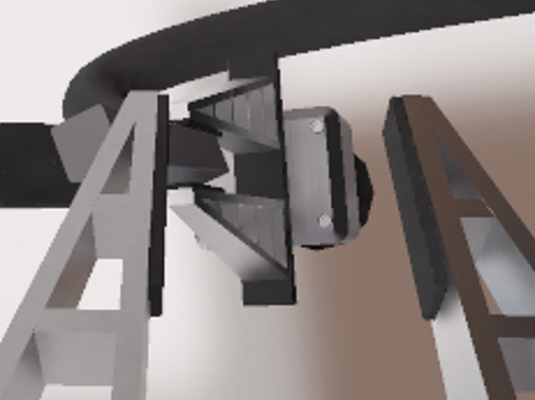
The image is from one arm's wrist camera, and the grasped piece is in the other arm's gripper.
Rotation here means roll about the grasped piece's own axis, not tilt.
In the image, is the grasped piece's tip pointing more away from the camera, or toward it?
toward

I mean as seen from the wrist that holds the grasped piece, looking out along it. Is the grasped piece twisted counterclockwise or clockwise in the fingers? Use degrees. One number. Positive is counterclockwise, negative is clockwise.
-19

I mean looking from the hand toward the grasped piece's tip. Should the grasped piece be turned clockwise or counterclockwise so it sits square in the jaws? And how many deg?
19° counterclockwise
